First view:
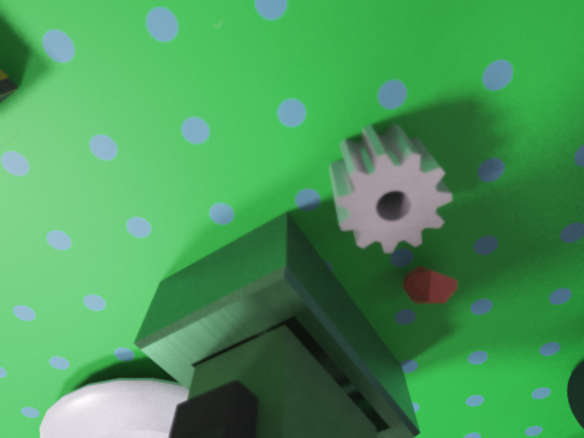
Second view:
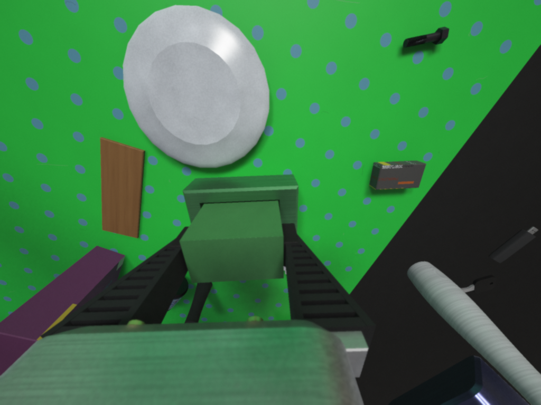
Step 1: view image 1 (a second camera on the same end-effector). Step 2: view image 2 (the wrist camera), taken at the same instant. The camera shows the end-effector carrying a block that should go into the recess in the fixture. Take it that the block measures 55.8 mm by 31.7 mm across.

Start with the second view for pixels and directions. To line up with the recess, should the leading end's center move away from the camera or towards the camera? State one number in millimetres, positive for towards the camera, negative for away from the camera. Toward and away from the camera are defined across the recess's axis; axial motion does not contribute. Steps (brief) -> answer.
The second view: leading end at [243, 220], recess at [242, 221]
The first view: leading end at [290, 398], recess at [296, 398]
Let g be the gap along the axis, d the offset away from the second view's camera, and s the offset to the right in the second view
s ≈ 0.6 mm
In the second view it looks -1.4 mm out along the axis: 0.54 g + 0.84 d = -1.4
In the first view it looks 0.1 mm out along the axis: 0.81 g - 0.16 d - 0.56 s = 0.1
Solving: g = 0.2 mm, d = -1.8 mm
=> -1.8

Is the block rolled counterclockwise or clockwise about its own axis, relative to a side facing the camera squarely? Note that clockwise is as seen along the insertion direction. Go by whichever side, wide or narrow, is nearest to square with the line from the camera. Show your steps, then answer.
Across its leading end, its midline runs from [207, 221] to [278, 218]
Square to the camera, that would run from [207, 213] to [277, 226]
So it's rolled about 15° counterclockwise
=> counterclockwise

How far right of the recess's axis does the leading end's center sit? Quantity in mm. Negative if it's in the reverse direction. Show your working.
Leading end at [243, 220], recess at [242, 221]
Gap along the axis ≈ 0.2 mm
Pushed straight in, it lands at [243, 220]
Its miss has a component of 0.8 px right
Scale that way ≈ 1.27 px/mm
Offset = 0.8 / 1.27 = 0.6 mm
=> 0.6

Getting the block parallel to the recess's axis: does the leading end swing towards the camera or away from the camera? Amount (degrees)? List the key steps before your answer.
Leading end at [243, 220]
30 mm back along its center line: [238, 244]
If it were straight, that would be at [238, 244]
The difference has a component of 0.0 px away from the camera
At about 1.24 px/mm, that's 0.0 / 1.24 = 0.0 mm
Its back end leans asin(0.0 / 30) = 0° that way
=> 0°

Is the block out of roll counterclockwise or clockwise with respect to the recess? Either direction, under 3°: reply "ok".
ok
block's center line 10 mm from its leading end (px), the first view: [290, 428]
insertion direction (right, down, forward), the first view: [0.00, -0.51, 0.86]
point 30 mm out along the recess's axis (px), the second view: [237, 246]
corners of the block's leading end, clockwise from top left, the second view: [204, 203], [278, 200], [278, 234], [211, 238]
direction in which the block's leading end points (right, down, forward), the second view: [-0.04, -0.42, 0.91]
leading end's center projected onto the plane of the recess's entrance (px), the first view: [290, 398]

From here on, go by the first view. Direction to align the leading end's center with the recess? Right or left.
right
